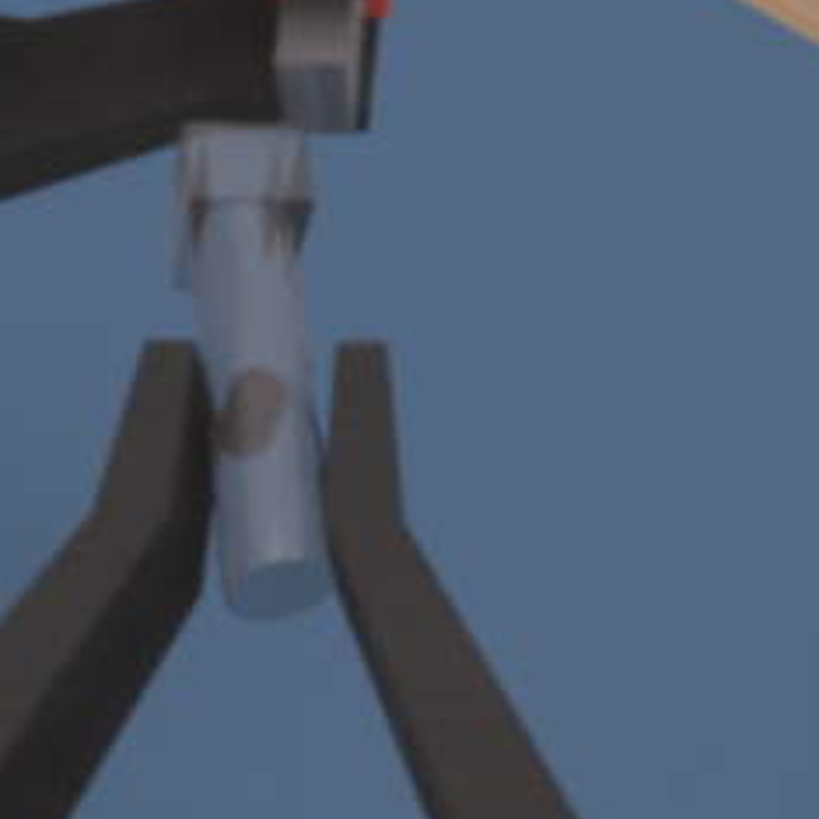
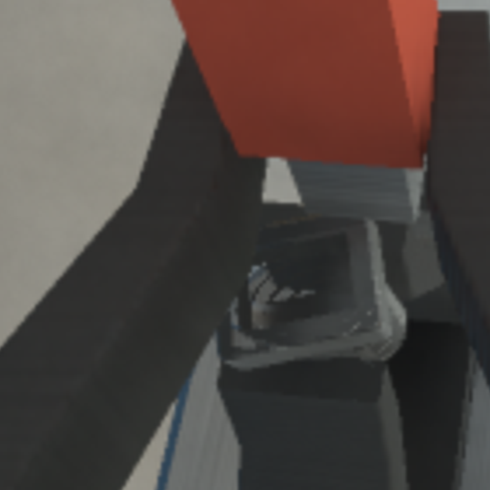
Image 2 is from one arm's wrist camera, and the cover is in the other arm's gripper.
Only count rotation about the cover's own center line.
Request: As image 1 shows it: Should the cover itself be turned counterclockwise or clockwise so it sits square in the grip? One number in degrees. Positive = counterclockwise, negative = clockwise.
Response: 17

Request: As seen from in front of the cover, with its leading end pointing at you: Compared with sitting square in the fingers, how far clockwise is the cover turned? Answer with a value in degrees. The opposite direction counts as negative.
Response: -17

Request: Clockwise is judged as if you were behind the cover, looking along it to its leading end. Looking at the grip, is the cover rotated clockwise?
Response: Yes

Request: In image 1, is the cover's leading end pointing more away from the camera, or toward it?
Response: Away

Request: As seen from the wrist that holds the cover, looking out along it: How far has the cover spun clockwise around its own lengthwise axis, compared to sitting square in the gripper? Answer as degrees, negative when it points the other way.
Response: 17
